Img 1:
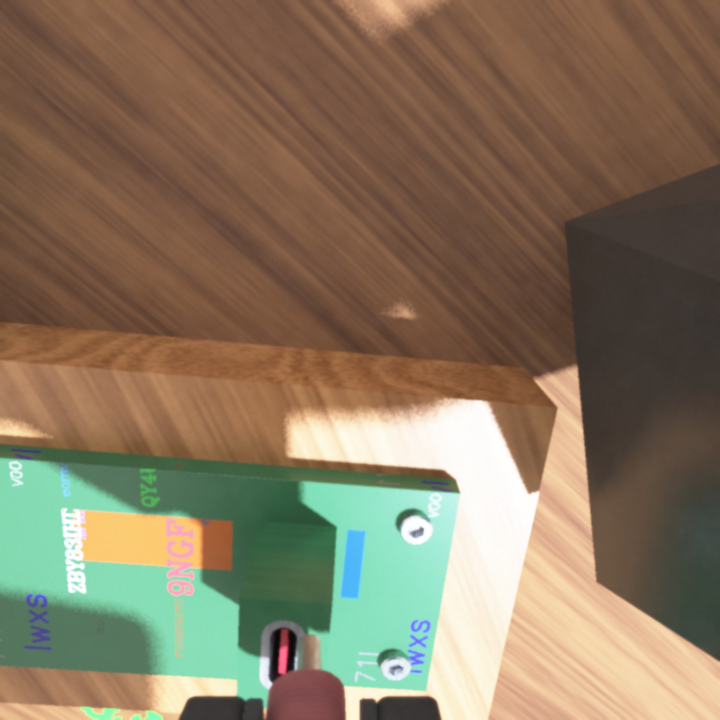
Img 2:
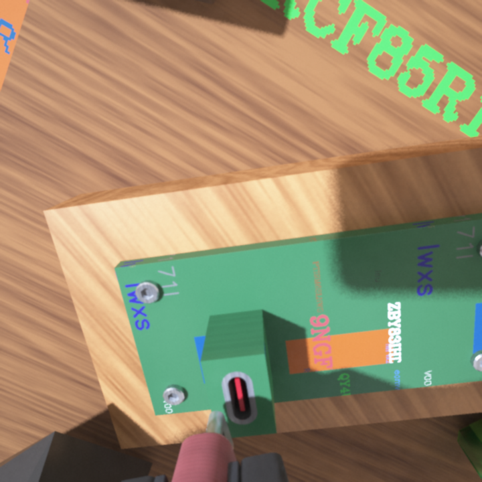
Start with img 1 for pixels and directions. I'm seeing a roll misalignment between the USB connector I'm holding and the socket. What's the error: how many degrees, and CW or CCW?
6° CCW
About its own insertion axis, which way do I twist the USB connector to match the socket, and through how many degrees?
Clockwise, through 6 degrees.
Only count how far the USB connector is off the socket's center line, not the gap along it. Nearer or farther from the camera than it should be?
nearer
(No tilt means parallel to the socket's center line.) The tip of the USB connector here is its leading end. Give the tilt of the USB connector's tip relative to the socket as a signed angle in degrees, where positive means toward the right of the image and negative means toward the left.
-3°
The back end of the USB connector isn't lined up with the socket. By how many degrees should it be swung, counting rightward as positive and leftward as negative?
-3°
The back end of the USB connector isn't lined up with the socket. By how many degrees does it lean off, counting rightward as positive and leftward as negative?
+3°
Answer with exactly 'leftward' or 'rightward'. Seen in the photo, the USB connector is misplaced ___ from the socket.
rightward
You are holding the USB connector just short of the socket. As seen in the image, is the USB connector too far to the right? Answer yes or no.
Yes
